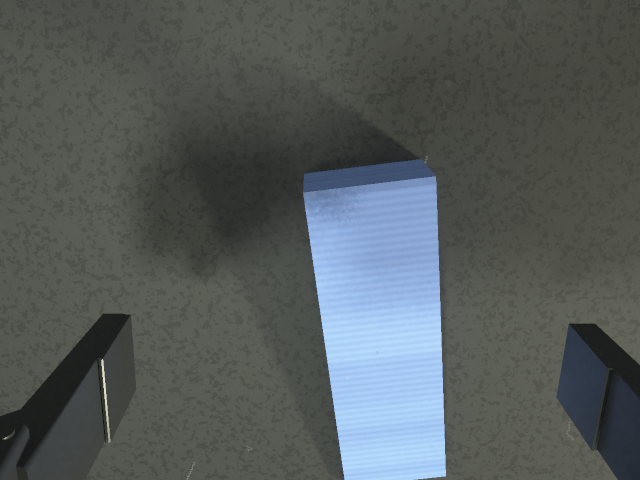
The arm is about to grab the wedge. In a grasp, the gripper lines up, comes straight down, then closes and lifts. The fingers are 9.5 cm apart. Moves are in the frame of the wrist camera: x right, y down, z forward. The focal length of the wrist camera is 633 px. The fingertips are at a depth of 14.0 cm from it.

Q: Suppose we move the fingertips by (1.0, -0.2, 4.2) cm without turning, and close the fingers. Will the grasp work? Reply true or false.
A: true

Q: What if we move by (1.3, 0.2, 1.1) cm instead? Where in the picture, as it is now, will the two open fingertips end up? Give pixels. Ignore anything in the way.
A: (202, 353) and (598, 361)
